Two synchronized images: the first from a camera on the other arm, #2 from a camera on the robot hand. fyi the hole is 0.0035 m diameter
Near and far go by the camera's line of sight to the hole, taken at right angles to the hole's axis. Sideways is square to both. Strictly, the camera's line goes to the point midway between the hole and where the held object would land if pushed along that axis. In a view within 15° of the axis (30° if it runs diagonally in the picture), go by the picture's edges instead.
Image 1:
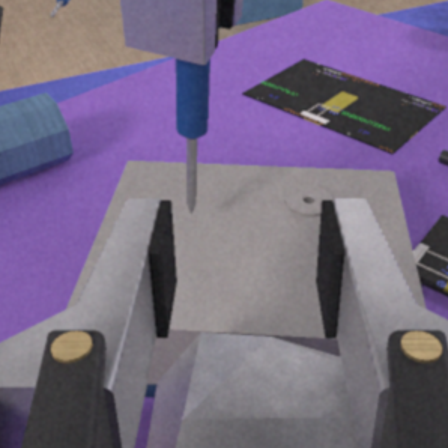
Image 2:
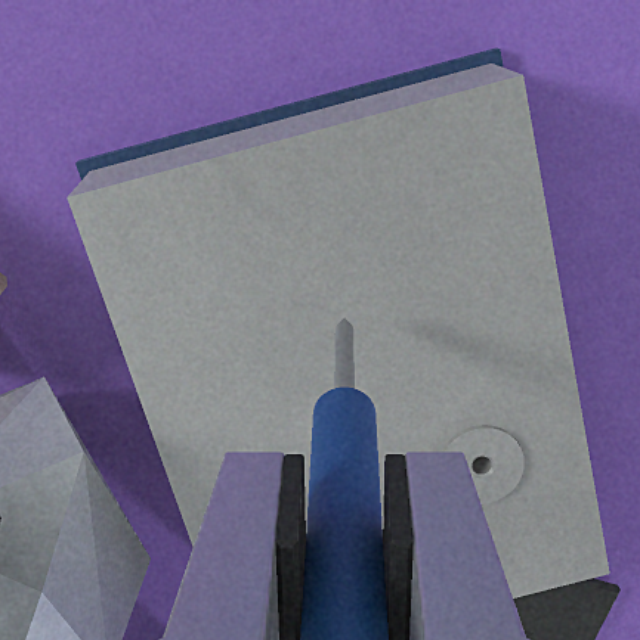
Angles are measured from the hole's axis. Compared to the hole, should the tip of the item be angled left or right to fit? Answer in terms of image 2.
Left.
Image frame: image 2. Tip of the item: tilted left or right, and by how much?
Right by 6°
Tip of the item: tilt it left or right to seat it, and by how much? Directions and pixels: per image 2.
Left by 6°
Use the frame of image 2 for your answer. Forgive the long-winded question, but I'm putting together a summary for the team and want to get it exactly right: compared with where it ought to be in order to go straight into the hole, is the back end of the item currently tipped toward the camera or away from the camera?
Away
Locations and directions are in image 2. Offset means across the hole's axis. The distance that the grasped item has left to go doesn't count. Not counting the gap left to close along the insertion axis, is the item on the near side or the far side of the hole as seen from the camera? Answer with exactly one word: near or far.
near
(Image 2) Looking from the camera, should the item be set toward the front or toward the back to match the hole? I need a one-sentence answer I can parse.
It should be set toward the back.
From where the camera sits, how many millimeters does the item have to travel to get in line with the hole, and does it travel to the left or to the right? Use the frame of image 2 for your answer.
12.5 mm, to the right
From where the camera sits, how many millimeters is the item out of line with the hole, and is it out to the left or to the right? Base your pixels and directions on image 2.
12.5 mm, to the left
